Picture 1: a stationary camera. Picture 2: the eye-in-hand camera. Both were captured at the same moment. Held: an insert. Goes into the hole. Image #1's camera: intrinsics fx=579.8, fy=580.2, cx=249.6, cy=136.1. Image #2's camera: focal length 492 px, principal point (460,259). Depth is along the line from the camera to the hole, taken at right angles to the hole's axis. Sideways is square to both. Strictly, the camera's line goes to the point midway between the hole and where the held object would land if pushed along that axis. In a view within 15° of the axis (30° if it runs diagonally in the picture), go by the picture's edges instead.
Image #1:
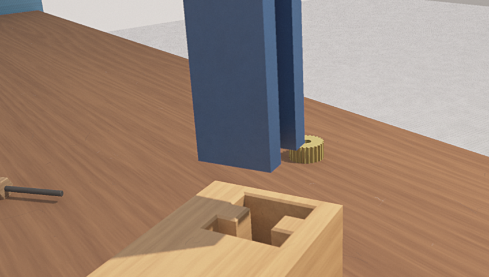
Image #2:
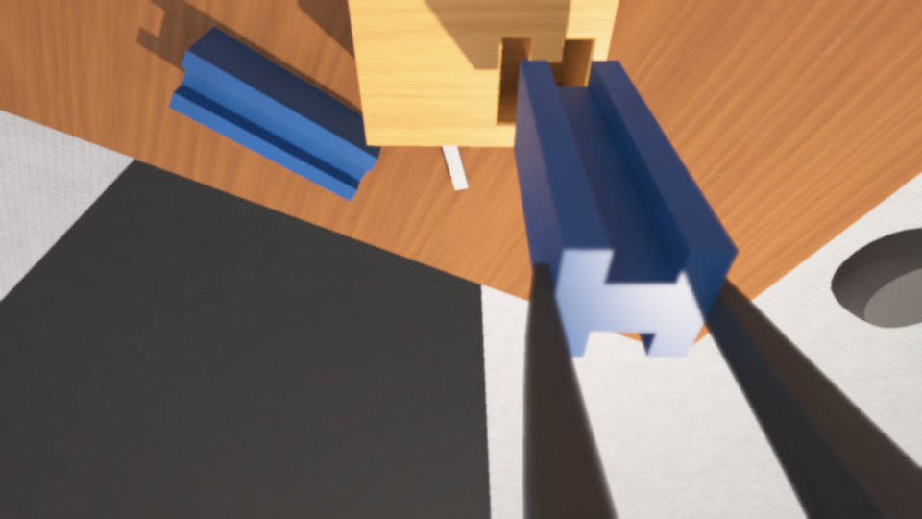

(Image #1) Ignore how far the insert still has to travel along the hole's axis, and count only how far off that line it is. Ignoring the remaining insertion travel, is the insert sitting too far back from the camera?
Yes.
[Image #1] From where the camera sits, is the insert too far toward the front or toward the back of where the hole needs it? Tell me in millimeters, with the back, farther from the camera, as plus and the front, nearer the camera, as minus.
+5 mm
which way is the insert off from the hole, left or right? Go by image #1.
left
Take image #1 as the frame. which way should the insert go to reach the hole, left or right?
right
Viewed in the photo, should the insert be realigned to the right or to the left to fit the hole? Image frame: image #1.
Right
